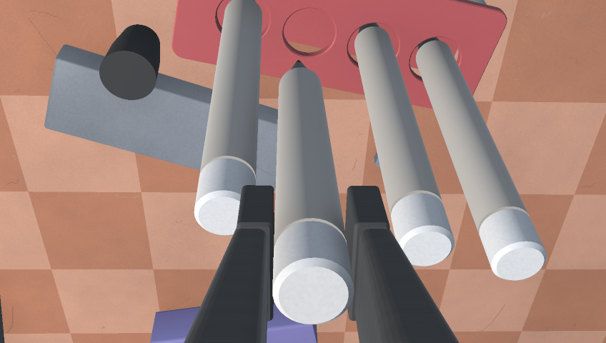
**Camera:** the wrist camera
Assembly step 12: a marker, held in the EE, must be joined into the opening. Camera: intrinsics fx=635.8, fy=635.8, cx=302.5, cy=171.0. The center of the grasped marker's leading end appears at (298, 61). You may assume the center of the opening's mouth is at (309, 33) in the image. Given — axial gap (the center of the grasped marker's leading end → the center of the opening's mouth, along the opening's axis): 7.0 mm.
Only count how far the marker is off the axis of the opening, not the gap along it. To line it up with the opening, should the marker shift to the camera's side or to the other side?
the camera's side
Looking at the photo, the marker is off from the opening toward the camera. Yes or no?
No
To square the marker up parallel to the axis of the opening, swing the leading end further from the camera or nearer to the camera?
Nearer
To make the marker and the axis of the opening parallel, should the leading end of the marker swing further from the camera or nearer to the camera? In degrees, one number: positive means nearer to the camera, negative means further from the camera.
12
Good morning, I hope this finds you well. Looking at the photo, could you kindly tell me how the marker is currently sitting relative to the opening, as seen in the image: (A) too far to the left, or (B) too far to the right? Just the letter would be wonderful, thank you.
A
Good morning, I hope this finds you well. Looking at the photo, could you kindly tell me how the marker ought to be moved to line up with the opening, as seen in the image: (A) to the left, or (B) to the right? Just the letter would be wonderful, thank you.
B
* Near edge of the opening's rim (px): (307, 8)
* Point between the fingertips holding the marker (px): (309, 231)
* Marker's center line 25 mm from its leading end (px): (299, 83)
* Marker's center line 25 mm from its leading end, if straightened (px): (300, 99)
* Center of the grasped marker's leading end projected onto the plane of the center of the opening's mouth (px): (297, 52)
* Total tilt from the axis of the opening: 12 deg
